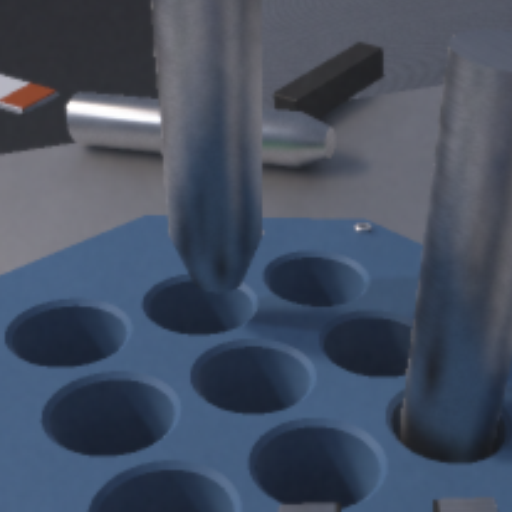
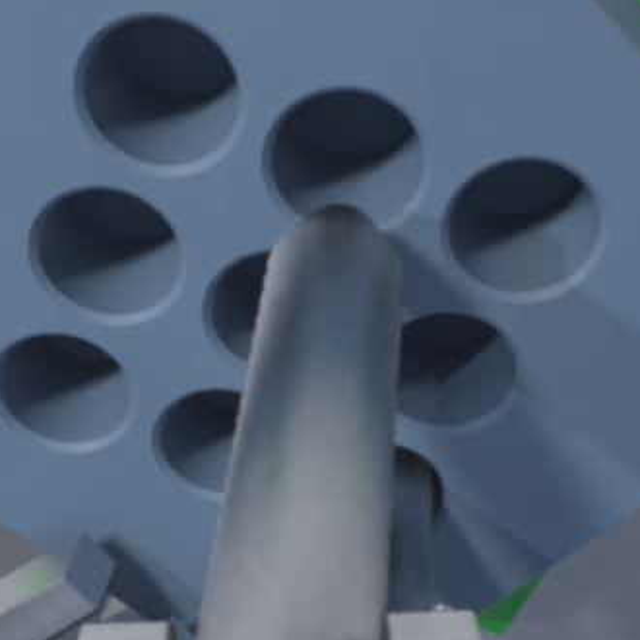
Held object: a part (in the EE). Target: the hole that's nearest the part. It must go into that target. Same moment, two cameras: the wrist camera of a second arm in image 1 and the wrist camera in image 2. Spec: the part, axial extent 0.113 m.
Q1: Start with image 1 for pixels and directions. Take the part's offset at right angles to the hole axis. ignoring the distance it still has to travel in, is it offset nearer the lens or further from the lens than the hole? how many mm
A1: nearer the lens, 5.8 mm

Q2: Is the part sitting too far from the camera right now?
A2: No

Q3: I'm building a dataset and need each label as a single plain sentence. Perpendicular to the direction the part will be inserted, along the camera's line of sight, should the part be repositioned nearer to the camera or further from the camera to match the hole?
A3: It should be repositioned further from the camera.

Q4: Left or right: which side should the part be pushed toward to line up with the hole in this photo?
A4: left

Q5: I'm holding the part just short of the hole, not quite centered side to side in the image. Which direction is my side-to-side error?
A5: Rightward.
